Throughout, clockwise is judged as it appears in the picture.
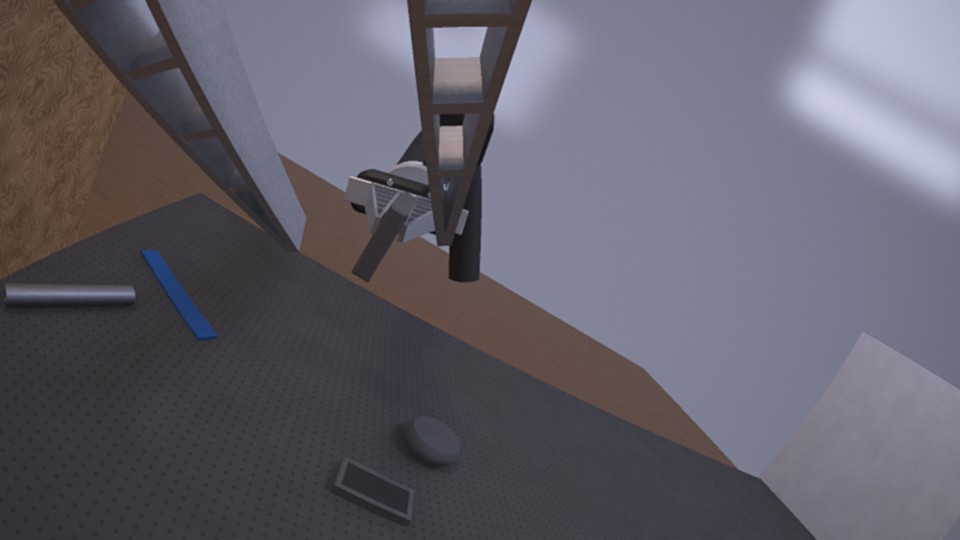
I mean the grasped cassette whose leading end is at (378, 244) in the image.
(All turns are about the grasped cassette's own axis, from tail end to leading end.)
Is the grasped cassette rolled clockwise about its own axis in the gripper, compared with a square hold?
Yes
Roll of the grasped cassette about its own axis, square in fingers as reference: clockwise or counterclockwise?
Clockwise
